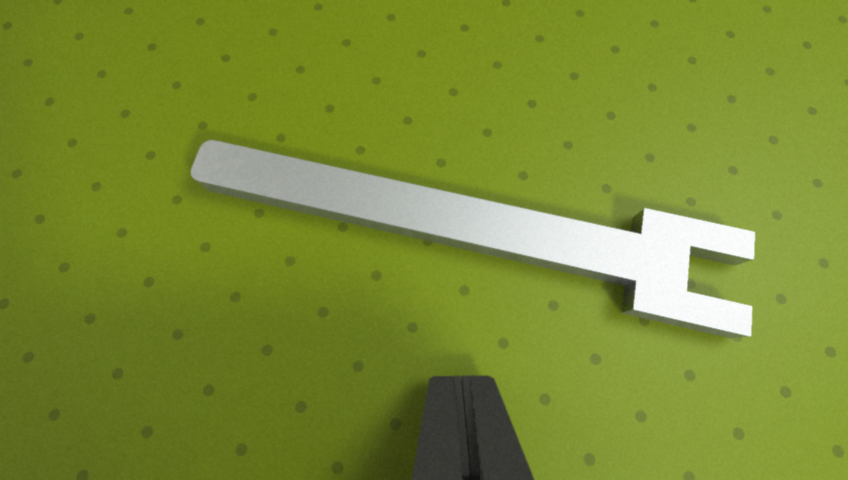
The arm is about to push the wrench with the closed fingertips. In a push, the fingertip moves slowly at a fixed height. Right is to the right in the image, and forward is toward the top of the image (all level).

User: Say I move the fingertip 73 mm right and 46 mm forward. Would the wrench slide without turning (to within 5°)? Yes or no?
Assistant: No

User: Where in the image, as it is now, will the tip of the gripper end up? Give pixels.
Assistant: [710, 213]

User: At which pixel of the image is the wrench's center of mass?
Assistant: [487, 227]

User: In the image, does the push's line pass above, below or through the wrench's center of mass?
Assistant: Below it

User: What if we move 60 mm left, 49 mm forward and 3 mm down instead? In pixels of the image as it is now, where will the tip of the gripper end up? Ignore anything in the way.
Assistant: [254, 208]

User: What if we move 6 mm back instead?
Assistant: [461, 405]

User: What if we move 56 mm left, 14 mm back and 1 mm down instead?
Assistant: [242, 437]

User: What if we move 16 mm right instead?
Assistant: [521, 381]
